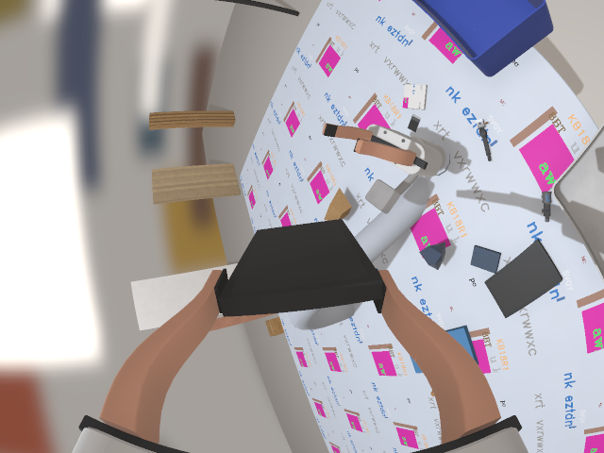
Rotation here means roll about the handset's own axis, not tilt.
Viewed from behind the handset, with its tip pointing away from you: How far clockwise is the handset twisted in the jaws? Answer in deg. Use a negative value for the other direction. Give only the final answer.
-8
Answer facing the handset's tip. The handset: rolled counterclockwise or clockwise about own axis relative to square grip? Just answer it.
clockwise
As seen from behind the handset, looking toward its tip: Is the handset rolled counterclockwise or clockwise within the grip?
counterclockwise
